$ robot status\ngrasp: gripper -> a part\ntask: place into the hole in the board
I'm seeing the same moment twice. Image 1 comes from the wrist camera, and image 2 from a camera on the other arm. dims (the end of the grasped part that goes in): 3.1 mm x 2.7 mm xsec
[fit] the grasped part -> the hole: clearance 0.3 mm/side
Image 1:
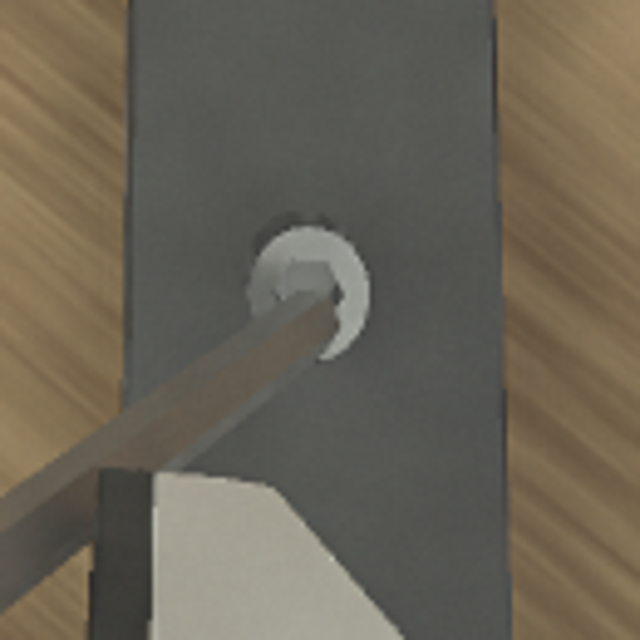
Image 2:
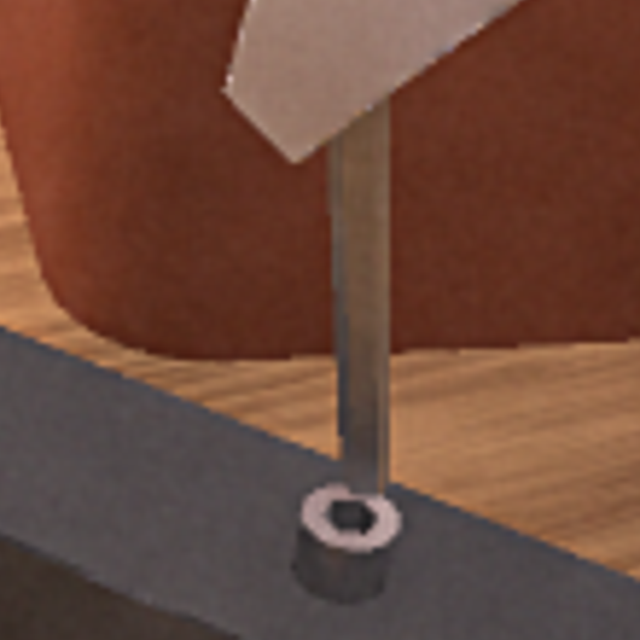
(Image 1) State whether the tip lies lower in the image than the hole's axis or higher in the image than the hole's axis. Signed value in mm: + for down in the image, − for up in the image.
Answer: 0.5

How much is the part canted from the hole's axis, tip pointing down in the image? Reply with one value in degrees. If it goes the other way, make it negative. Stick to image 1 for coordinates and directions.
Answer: 1

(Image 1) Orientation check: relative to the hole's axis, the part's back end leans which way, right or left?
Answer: Left

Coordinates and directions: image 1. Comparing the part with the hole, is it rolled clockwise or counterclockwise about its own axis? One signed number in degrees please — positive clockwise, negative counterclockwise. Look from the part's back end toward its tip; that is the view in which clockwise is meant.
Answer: 4

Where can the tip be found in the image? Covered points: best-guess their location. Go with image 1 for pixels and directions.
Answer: (313, 319)

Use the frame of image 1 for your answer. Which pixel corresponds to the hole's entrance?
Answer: (309, 293)

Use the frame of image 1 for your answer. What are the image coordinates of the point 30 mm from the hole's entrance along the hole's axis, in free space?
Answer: (368, 457)

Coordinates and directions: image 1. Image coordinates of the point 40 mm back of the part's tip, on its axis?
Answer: (28, 533)

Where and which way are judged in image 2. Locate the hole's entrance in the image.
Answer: (350, 516)

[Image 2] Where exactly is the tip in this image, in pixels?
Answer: (365, 480)

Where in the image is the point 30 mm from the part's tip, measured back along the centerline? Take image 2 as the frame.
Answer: (358, 154)

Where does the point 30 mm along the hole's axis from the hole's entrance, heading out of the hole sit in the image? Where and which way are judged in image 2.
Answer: (430, 99)

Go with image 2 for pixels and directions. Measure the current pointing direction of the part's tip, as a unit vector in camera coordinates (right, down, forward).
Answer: [0.13, 0.54, 0.84]

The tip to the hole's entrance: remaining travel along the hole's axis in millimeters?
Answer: 3.3 mm

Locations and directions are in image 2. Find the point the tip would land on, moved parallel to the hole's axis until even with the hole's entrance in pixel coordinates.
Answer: (357, 520)

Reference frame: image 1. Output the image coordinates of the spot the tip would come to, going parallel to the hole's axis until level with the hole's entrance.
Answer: (308, 305)
